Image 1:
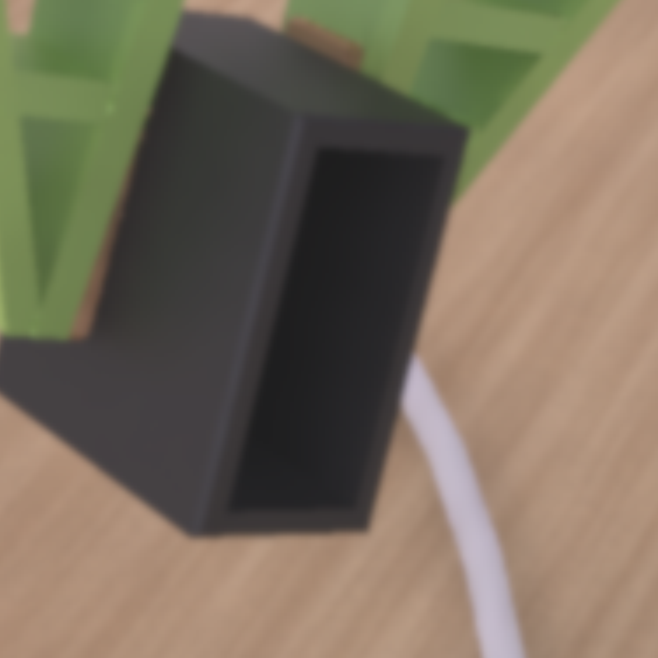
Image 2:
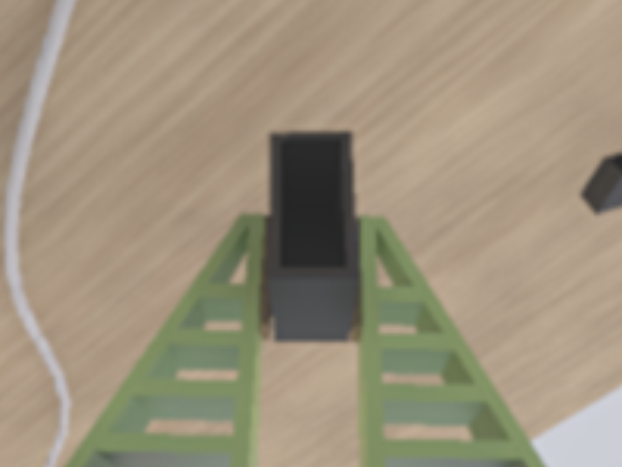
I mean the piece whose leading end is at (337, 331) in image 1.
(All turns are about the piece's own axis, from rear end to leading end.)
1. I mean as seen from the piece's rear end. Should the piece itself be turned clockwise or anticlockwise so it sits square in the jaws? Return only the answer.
Anticlockwise
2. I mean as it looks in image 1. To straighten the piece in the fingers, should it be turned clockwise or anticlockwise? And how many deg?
Clockwise, 2 degrees
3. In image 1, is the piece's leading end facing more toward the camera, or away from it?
Toward
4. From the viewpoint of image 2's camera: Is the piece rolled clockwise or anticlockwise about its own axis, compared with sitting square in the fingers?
Anticlockwise
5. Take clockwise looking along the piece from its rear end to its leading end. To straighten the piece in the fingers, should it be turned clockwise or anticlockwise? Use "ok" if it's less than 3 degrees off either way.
ok
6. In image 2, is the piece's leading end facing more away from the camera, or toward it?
Toward
